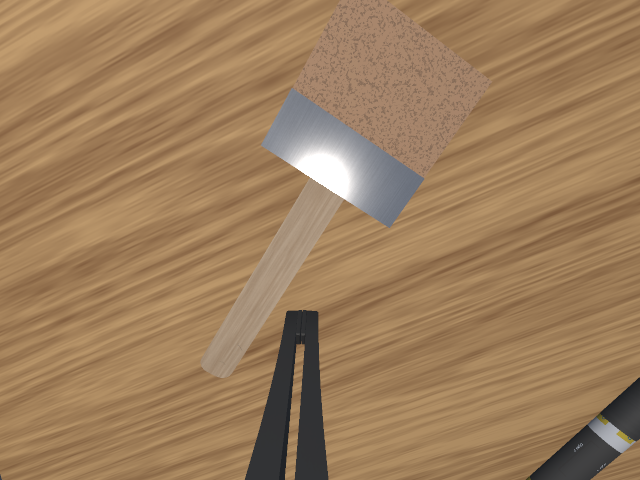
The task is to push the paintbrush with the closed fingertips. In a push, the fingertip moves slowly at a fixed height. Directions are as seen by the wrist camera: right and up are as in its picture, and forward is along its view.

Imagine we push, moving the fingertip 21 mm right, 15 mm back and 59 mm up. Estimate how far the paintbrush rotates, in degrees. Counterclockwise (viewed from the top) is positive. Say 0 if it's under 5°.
0
